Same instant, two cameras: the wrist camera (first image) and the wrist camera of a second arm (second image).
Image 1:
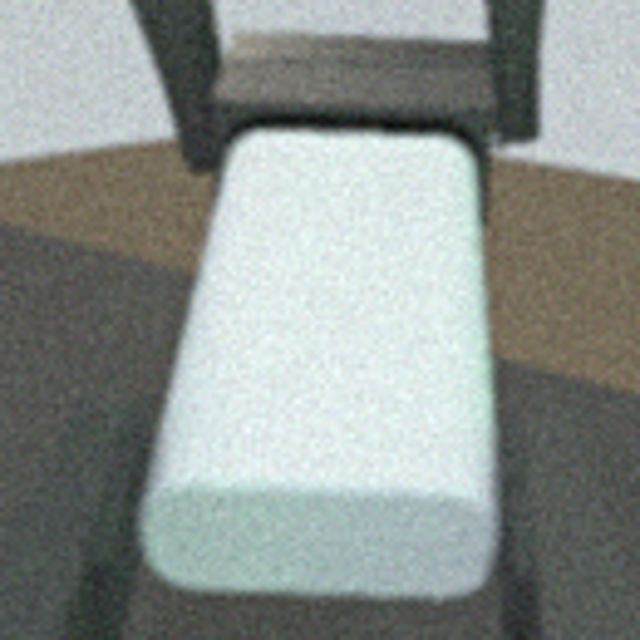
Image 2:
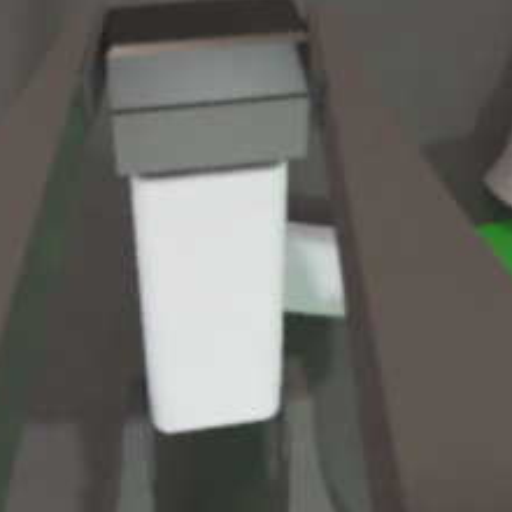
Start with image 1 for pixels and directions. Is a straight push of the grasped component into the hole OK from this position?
Yes. It's lined up and straight, so push it straight in.
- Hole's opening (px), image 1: (352, 164)
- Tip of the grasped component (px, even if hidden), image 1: (351, 177)
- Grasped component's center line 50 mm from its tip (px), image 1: (335, 367)
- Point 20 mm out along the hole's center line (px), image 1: (347, 228)
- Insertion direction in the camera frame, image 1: [0.01, -0.47, 0.88]
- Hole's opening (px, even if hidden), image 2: (208, 138)
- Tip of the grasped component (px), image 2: (208, 155)
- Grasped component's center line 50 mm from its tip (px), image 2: (213, 318)
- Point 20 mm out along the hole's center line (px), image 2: (210, 210)
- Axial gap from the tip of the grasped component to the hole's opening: 5 mm
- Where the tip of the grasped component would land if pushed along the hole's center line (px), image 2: (208, 138)
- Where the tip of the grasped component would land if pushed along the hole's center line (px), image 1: (352, 164)

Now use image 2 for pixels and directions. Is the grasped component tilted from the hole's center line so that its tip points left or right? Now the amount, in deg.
0.0°
